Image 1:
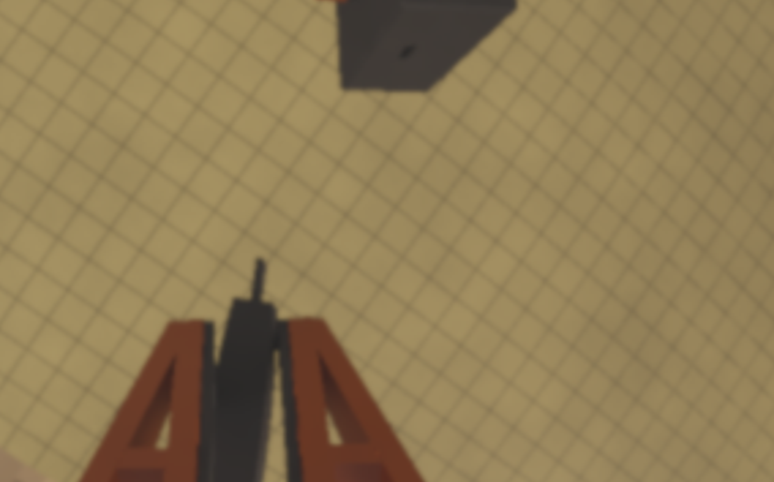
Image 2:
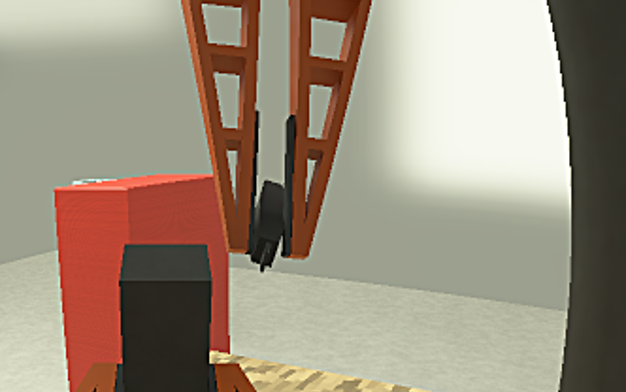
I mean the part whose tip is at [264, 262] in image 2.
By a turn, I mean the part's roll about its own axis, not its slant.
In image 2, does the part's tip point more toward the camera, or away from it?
toward

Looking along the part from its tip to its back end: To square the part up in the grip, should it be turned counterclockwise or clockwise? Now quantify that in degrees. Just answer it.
counterclockwise, 7°

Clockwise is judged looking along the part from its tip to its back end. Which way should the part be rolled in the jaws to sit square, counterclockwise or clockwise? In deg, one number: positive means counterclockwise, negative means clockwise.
7

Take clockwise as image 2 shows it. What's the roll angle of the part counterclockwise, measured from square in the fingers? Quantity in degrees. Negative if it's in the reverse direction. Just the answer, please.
-7
